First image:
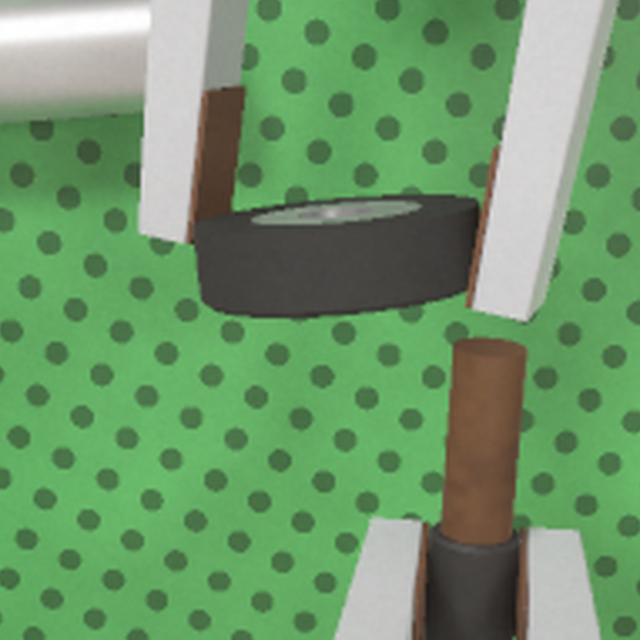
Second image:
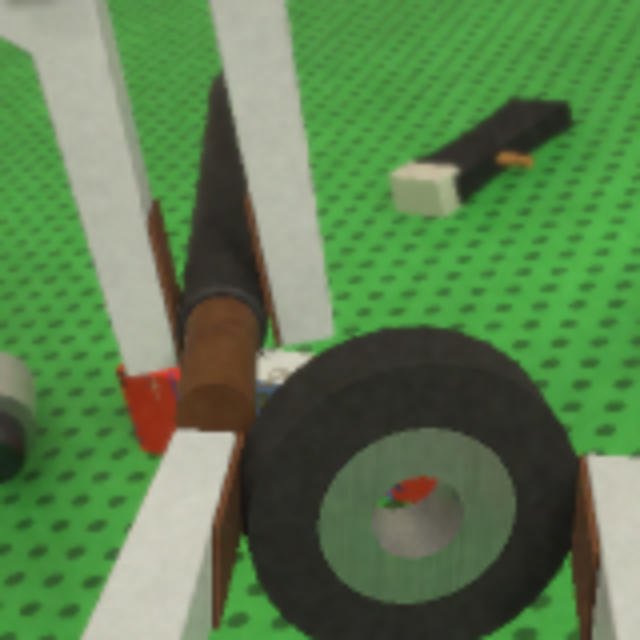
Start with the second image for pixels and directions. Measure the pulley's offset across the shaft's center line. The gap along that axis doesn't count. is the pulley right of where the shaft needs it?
yes

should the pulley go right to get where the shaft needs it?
no

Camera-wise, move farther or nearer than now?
Nearer

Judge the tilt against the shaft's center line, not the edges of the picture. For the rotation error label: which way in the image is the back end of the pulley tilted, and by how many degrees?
Right, 8°
